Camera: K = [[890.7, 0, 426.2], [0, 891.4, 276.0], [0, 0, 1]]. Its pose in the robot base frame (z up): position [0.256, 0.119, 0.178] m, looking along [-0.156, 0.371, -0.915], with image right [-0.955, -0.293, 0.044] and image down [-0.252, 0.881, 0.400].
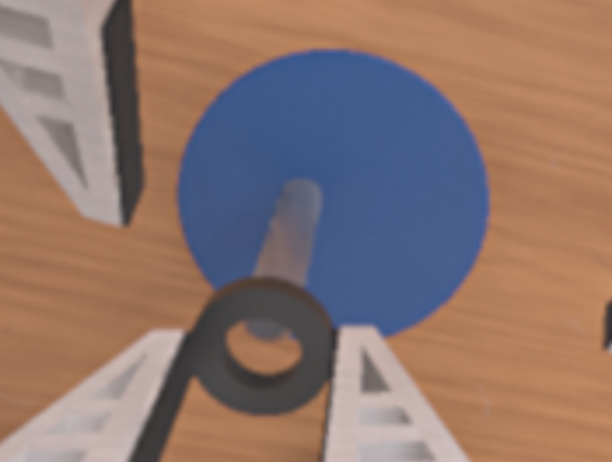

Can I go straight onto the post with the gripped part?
Yes. It's lined up and straight, so push it straight on.
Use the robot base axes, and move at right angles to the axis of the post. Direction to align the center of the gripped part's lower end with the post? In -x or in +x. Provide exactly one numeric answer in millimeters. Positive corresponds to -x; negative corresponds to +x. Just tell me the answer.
-0.3
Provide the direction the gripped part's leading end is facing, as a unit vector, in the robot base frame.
[-0.02, 0.00, -1.00]
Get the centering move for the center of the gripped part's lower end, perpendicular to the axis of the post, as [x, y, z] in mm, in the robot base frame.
[0.3, 0.2, 0.0]
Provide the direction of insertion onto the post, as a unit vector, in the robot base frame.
[0.00, 0.00, -1.00]
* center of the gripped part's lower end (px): [266, 339]
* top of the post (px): [268, 321]
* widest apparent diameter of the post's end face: 38 px
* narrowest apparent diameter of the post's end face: 34 px
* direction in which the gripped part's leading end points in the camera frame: [-0.02, -0.40, 0.92]
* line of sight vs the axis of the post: 27.4 degrees
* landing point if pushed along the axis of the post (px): [270, 321]
